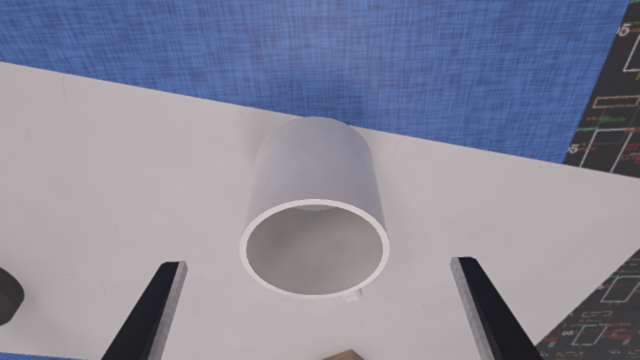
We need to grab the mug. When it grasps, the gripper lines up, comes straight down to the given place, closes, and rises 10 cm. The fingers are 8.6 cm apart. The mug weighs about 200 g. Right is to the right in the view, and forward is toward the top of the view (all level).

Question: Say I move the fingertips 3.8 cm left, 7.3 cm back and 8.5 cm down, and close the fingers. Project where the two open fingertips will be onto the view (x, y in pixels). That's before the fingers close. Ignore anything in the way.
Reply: [183, 231] and [325, 229]

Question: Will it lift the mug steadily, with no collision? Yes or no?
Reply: Yes
